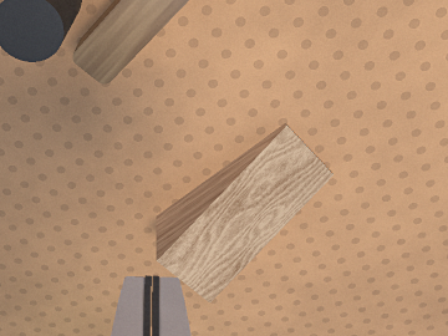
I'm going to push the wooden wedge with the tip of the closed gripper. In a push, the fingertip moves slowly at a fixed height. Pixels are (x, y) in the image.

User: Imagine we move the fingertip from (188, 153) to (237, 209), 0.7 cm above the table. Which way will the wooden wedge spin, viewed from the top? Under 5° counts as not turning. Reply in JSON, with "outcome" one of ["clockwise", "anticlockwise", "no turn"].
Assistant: {"outcome": "clockwise"}
